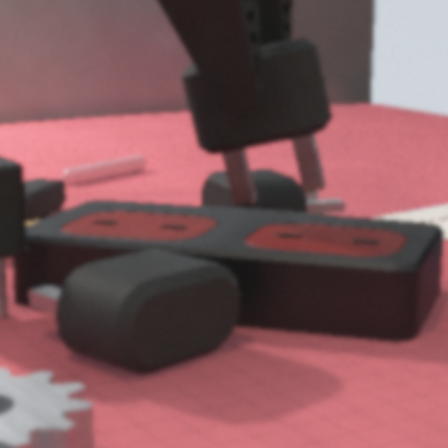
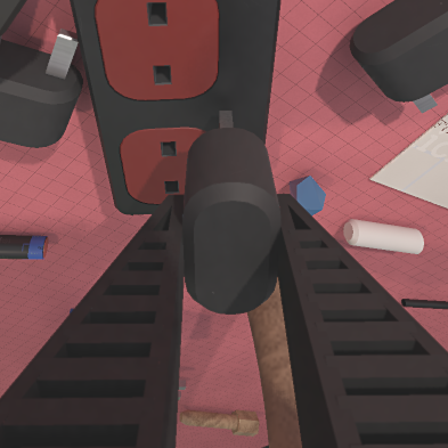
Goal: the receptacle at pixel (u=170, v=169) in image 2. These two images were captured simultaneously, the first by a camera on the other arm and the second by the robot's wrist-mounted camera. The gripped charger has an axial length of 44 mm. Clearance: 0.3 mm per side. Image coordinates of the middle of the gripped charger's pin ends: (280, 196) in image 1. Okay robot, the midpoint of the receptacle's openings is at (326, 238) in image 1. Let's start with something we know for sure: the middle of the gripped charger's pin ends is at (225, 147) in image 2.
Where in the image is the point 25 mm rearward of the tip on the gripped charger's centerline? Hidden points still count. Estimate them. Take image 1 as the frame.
(261, 115)

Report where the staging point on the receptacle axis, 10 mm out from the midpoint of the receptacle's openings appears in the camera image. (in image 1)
(328, 203)

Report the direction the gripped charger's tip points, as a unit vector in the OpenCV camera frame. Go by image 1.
[0.21, 0.92, 0.32]

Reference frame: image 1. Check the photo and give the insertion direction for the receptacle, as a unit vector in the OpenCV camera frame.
[-0.04, 0.95, 0.32]

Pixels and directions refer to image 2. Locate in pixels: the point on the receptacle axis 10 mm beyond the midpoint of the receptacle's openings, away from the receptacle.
(169, 192)

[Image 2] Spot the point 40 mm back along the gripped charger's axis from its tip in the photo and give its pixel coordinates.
(230, 245)

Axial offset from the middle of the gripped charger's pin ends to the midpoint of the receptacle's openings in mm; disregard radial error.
7.2 mm

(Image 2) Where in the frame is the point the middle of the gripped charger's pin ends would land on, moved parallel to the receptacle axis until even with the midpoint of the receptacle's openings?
(223, 130)

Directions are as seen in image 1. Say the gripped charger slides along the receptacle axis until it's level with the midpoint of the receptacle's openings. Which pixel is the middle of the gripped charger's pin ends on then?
(279, 220)

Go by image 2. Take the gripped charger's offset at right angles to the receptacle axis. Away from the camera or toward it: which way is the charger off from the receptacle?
toward

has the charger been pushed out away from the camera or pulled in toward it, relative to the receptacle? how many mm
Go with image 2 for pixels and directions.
pulled in toward the camera, 18.9 mm

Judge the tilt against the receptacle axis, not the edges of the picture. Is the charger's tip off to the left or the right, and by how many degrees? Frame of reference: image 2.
The right, 3°

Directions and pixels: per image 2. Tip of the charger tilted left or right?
Right

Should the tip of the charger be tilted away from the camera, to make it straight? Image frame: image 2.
No

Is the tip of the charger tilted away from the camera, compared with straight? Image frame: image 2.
Yes

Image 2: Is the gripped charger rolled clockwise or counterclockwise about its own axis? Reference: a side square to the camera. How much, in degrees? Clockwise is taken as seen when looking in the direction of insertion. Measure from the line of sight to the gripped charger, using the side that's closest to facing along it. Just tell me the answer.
Clockwise, 3 deg

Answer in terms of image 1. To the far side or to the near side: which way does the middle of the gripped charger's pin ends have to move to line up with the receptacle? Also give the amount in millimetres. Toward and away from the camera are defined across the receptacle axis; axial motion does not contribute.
Near side, 23.4 mm

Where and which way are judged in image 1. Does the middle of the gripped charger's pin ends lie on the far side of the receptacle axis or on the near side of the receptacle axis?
Far side

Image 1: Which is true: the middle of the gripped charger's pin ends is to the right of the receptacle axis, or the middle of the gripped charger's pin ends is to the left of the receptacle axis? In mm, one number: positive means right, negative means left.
-13.7
